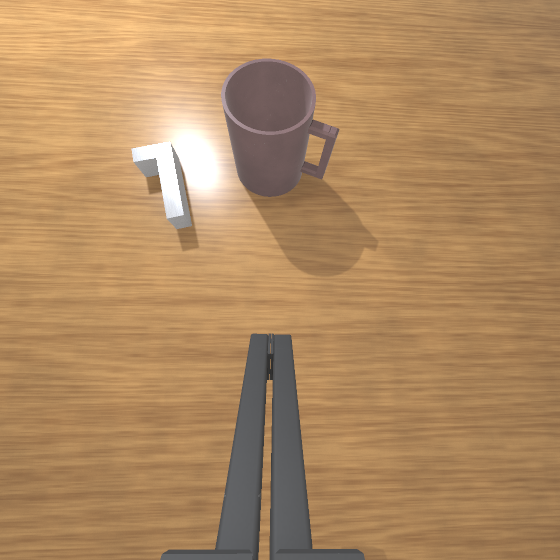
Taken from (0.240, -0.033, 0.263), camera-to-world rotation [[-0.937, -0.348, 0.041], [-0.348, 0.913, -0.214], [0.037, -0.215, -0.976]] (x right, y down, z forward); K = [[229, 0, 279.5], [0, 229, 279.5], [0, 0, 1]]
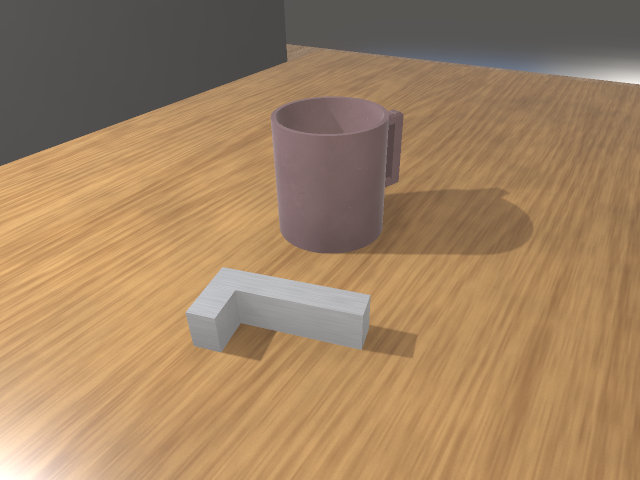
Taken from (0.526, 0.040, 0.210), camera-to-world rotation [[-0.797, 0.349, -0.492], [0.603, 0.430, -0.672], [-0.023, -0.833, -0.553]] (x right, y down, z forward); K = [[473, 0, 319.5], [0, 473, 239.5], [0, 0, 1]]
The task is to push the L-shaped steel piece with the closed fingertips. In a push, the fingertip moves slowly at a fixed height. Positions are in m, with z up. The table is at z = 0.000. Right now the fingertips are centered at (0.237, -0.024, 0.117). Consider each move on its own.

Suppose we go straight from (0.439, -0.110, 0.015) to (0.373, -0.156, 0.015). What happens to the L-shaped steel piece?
It slides, and turns counterclockwise by about 50° (seen from above).

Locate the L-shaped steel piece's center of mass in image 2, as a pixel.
(273, 309)

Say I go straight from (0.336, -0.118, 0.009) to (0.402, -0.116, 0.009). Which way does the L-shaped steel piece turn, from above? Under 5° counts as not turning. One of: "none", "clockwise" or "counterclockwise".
clockwise

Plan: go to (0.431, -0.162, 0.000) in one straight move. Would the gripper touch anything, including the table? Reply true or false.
true

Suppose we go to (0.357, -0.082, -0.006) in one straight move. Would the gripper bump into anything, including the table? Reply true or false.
true

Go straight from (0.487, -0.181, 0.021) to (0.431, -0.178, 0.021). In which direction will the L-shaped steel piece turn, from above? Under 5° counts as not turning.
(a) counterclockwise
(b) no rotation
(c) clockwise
c

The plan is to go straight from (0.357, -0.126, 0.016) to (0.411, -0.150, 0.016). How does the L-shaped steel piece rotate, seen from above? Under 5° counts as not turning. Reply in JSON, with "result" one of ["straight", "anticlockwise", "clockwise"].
{"result": "clockwise"}

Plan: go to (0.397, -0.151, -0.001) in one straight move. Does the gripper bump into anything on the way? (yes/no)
yes

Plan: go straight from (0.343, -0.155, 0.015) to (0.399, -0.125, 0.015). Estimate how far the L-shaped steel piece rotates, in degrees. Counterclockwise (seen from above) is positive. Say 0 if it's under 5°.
-25

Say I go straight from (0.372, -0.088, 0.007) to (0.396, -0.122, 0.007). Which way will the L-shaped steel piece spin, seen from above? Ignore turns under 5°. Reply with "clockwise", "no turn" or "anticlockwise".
no turn

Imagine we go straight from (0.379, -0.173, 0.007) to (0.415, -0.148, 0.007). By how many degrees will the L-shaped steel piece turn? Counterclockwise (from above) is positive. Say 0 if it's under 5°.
-24
